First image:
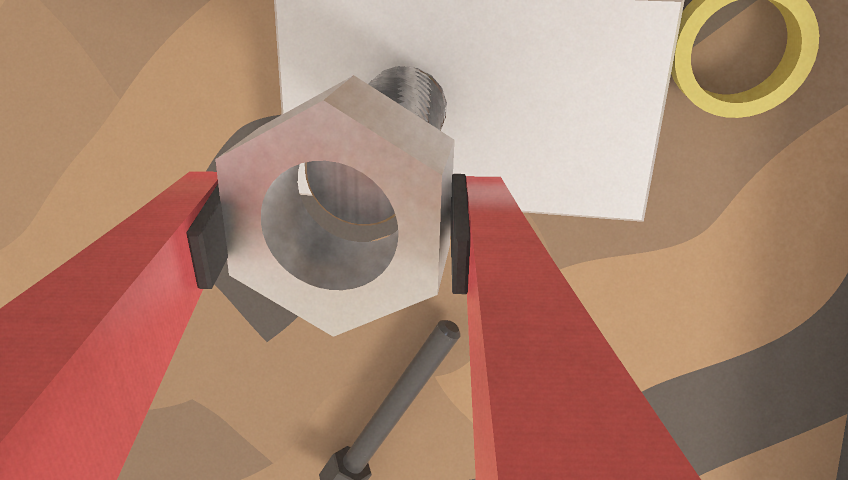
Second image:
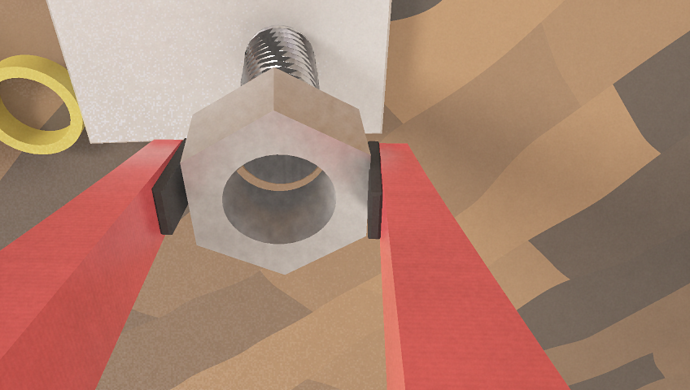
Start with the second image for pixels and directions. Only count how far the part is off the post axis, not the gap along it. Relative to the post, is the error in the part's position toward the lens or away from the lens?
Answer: Toward the lens
